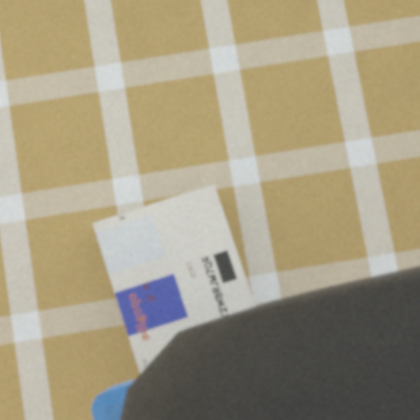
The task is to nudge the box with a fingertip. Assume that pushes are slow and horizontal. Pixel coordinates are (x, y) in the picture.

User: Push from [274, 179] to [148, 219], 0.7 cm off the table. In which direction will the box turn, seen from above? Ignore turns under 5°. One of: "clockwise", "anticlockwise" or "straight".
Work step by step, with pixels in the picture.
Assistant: In the picture, it goes mostly left.
The center of mass is at [179, 287].
The push's line passes above the center of mass.
Pushing left, above the center of mass, turns it counterclockwise.
Answer: anticlockwise
